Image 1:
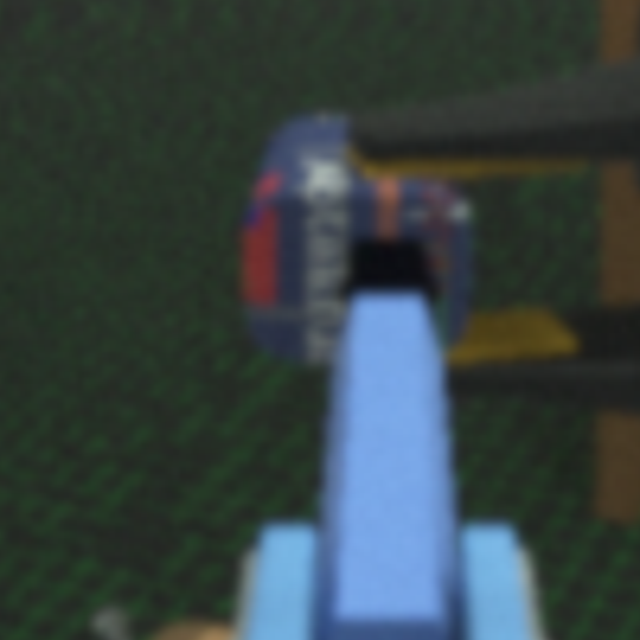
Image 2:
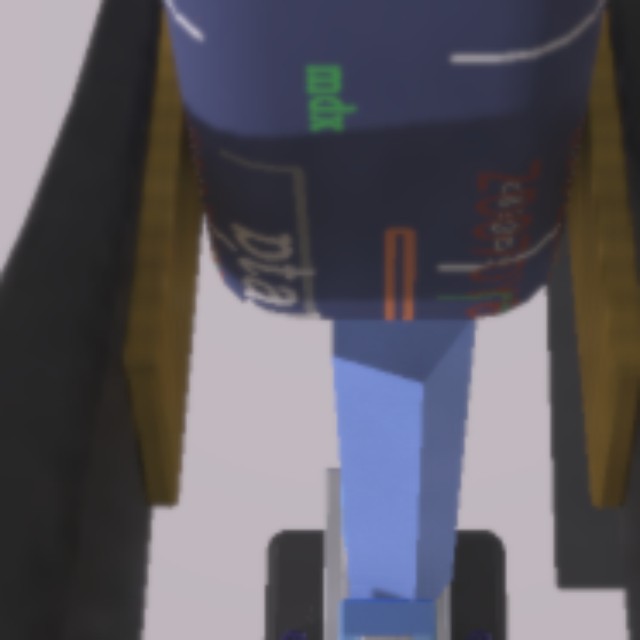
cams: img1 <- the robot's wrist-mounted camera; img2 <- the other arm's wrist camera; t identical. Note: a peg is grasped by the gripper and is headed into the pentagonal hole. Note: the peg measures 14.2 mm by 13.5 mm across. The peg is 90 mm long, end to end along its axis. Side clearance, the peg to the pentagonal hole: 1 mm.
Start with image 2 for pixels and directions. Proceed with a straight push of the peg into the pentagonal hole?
Yes. It's lined up and straight, so slide it straight in.
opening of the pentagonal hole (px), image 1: [388, 283]
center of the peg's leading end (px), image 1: [388, 339]
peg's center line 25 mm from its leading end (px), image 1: [387, 406]
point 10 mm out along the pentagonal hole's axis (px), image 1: [388, 303]
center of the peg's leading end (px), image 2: [397, 311]
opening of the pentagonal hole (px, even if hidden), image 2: [398, 185]
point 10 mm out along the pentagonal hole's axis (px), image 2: [397, 238]
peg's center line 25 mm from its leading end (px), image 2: [397, 406]
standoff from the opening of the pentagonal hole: 25.8 mm
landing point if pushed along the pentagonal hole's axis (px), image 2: [399, 185]
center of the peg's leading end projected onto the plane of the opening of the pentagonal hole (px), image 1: [388, 284]

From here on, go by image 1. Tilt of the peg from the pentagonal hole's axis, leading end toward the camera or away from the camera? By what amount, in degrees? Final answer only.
0 deg
